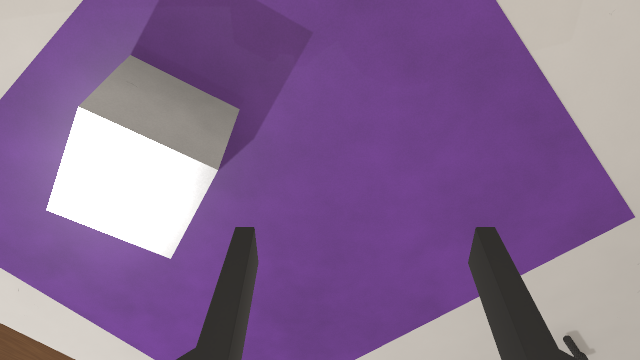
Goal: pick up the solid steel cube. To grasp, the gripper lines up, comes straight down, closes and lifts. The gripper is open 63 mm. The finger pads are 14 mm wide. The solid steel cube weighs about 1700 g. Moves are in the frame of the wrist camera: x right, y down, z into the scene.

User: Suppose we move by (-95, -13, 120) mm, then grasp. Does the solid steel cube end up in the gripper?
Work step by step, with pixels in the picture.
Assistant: Open fingertips: (110, 192) and (226, 192)
Their height above the table: 20 mm
Way in: clear.
The fingers overlap it by 39 mm from their tips.
They meet a corner or a slope.
That's too steep for friction to hold.
Answer: No.

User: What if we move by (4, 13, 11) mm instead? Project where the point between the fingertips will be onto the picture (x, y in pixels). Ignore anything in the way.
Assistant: (373, 283)

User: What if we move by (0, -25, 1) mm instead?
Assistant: (363, 160)
